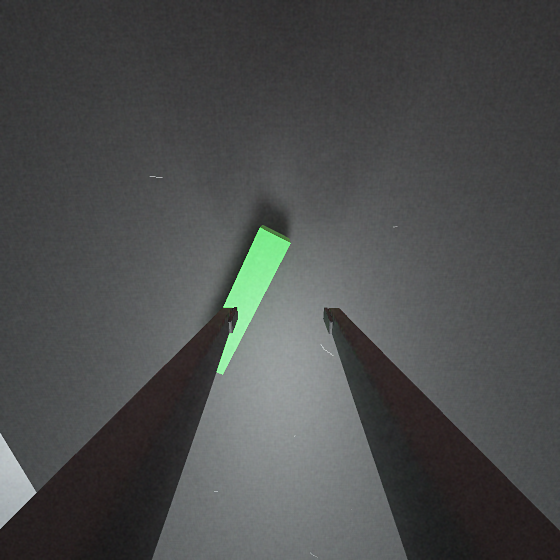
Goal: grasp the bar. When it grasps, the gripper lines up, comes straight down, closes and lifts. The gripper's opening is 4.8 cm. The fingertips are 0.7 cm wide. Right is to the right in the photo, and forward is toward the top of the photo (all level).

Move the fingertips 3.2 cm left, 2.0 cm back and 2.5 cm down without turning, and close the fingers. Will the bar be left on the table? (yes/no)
yes
